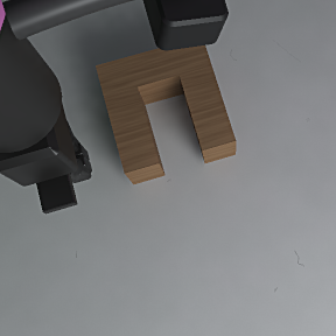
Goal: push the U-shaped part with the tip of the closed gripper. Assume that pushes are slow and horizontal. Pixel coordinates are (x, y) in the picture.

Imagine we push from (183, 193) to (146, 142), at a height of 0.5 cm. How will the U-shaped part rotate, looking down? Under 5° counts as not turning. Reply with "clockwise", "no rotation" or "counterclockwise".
clockwise
